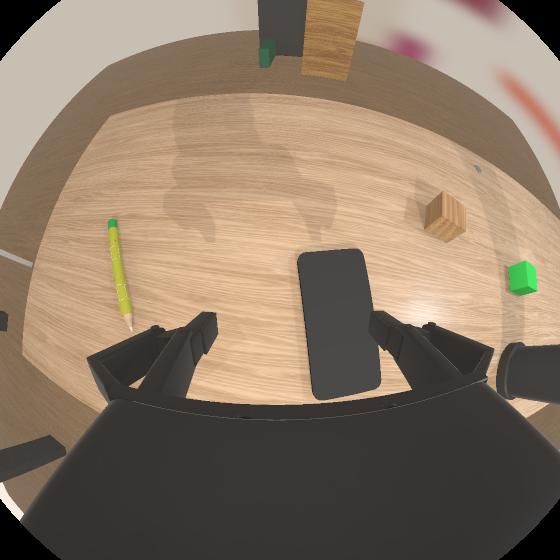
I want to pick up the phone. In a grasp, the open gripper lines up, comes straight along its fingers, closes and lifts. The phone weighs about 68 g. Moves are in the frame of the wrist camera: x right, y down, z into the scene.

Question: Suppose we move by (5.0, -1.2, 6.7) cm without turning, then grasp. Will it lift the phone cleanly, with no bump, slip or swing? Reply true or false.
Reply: false

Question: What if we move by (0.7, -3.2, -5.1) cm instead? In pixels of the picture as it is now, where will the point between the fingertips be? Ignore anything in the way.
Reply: (326, 260)

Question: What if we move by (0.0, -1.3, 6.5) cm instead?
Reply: (290, 294)

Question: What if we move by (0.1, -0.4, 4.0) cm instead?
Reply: (293, 308)

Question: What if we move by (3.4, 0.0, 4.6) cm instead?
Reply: (334, 311)
